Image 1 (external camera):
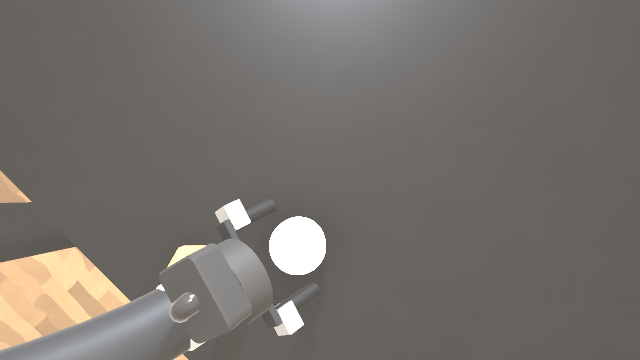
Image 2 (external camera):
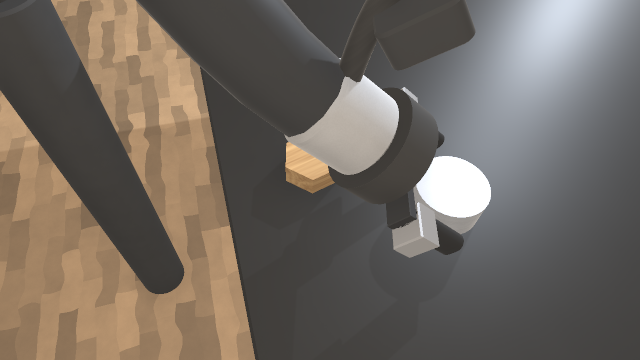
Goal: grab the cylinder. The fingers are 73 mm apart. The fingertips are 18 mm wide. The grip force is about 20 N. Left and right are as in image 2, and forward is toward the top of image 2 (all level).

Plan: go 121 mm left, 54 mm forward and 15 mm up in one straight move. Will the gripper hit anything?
No.
